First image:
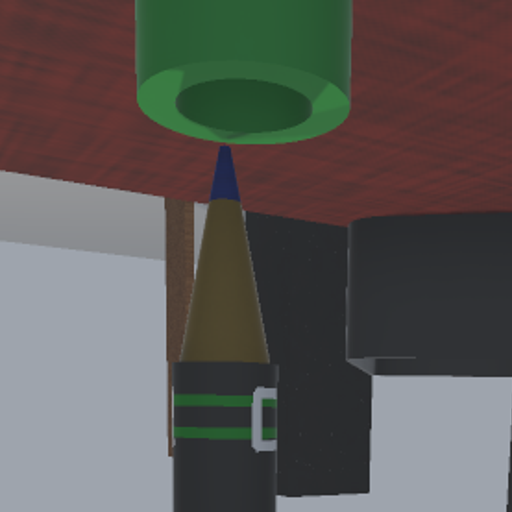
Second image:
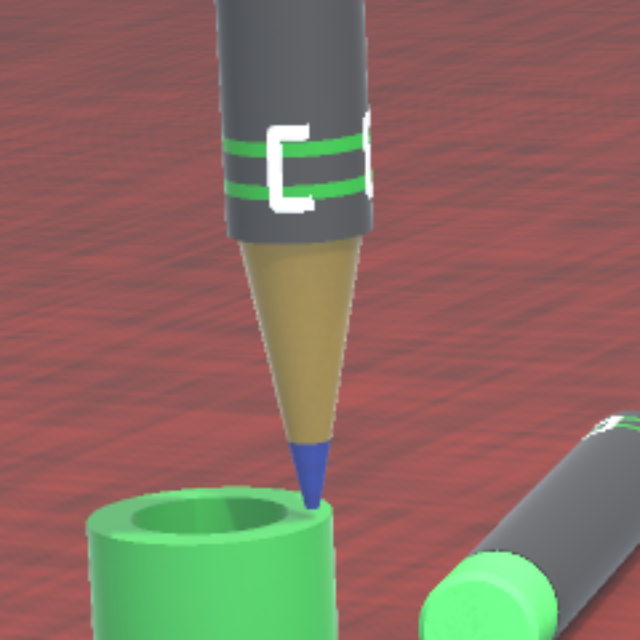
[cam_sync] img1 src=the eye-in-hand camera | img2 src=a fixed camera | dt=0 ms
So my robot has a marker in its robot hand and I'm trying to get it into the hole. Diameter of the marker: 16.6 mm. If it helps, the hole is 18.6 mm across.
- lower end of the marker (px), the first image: (225, 147)
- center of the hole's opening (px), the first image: (244, 108)
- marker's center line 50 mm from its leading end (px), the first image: (225, 478)
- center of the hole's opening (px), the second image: (209, 515)
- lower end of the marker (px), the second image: (312, 507)
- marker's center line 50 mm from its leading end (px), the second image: (293, 71)
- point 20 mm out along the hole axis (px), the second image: (200, 344)
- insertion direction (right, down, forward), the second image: [0.05, 0.95, 0.31]
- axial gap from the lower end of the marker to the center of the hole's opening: 1.2 mm
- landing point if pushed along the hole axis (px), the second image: (312, 518)
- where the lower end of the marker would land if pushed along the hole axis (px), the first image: (224, 138)
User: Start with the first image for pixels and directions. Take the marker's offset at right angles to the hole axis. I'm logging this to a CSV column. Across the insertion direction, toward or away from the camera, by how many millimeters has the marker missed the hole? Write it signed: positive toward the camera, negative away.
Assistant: -12.2
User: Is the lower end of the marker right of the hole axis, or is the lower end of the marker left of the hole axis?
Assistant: left
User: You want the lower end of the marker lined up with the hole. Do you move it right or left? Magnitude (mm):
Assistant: right, 2.8 mm
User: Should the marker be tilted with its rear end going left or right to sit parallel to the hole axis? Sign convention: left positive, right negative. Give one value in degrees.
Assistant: 0
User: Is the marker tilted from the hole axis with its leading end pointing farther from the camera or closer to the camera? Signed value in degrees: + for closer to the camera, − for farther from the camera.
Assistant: 0
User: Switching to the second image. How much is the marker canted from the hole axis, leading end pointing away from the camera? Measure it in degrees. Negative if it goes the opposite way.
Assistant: 0
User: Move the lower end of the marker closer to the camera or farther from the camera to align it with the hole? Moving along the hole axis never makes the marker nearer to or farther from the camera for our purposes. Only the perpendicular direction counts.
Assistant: farther
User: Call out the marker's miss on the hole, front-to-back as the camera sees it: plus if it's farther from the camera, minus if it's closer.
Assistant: -3.9 mm
